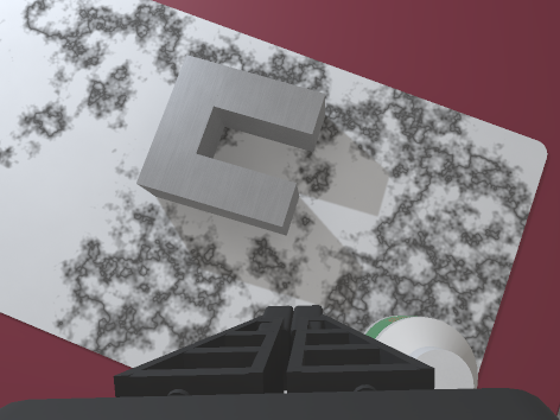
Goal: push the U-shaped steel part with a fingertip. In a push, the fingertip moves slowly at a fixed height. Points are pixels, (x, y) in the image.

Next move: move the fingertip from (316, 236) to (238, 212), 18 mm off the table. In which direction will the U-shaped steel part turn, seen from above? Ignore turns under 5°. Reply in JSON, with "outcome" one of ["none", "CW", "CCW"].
{"outcome": "CW"}
